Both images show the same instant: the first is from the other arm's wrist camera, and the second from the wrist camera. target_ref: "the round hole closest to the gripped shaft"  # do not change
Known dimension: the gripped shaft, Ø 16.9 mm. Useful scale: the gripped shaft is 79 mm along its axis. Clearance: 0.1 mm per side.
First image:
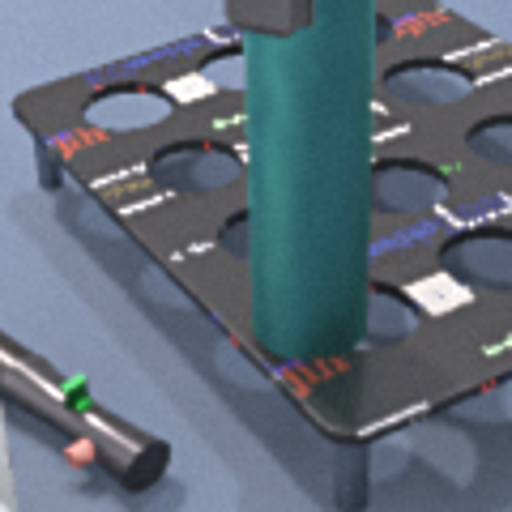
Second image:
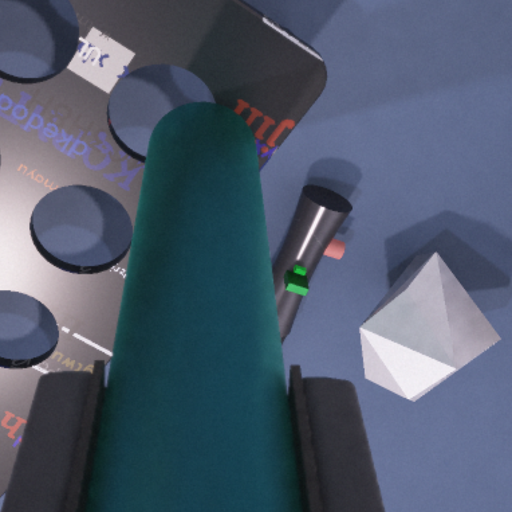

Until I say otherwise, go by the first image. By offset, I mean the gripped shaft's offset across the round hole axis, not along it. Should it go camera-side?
No.
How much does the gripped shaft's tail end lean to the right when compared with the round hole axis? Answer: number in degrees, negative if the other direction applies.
1
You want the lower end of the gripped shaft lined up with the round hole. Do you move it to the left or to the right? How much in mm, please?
7.4 mm right
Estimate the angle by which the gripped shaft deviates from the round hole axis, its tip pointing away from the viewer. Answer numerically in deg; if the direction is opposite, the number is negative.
1
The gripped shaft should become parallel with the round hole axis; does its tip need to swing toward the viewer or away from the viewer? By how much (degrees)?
1° toward
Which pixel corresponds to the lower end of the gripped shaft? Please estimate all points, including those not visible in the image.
(309, 323)
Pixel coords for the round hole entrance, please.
(360, 313)
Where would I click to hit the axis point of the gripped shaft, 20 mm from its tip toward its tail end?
(309, 213)
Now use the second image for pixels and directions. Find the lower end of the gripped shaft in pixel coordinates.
(202, 152)
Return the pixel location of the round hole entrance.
(162, 116)
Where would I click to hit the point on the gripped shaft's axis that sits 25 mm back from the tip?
(200, 234)
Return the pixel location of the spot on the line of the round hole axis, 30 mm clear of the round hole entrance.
(146, 214)
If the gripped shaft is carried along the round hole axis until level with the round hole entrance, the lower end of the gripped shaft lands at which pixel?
(202, 149)
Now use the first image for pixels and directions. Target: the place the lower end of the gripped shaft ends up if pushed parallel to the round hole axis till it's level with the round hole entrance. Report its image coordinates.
(309, 328)
